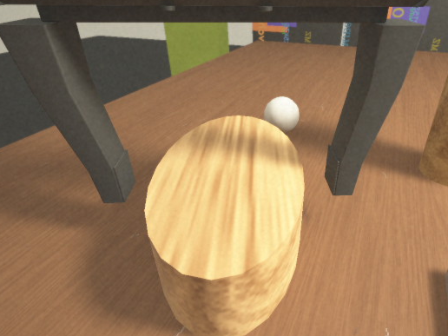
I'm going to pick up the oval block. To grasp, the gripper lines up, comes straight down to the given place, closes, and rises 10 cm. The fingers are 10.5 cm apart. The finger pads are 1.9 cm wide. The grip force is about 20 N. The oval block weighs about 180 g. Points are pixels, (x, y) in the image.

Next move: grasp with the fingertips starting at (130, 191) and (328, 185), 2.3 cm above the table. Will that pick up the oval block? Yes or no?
Yes
